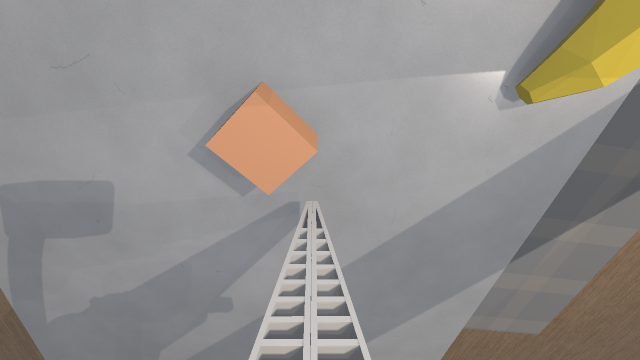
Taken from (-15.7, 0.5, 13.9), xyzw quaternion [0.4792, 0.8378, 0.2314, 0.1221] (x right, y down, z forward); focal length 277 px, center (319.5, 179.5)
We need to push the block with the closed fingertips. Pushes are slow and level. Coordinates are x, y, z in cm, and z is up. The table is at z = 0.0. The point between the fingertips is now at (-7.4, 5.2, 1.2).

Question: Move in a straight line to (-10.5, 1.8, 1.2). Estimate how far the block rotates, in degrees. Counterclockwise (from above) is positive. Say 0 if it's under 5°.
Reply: 33
